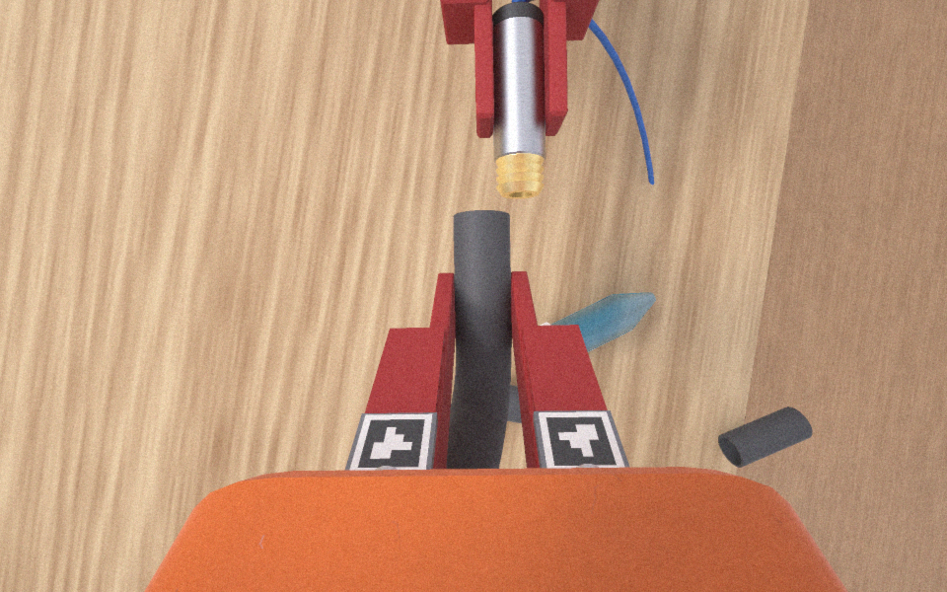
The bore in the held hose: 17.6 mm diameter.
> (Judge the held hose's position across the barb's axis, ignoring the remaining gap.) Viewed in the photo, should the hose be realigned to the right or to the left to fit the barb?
Right
